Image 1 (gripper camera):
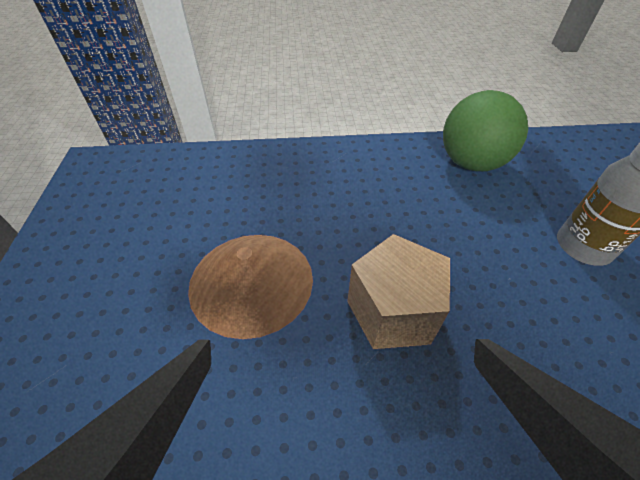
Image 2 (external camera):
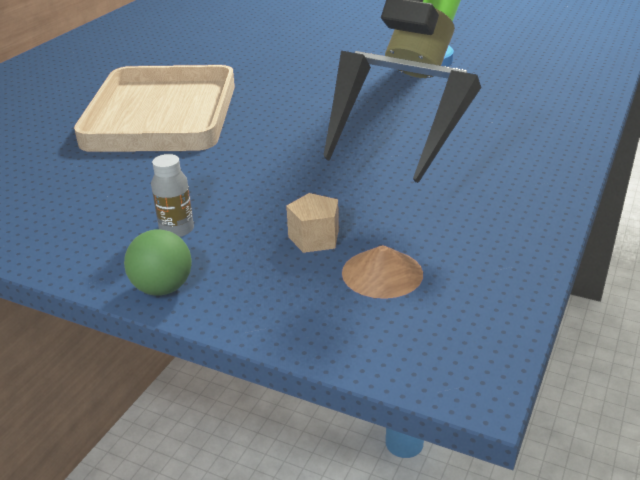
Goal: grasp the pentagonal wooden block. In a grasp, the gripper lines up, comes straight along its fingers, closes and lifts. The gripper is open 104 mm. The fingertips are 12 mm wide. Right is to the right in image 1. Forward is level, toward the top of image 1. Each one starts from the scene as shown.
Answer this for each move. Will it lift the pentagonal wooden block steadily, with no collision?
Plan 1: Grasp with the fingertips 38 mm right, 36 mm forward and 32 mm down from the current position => Yes.
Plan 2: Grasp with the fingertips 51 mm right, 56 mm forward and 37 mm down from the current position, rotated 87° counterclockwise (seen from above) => Yes.
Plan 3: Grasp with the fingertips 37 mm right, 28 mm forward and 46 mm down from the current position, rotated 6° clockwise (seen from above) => No.
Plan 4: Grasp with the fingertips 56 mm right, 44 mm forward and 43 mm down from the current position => Yes.
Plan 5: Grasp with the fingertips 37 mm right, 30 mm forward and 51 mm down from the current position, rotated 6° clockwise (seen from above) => No.
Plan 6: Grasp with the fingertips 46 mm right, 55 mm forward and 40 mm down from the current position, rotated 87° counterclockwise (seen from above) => Yes.
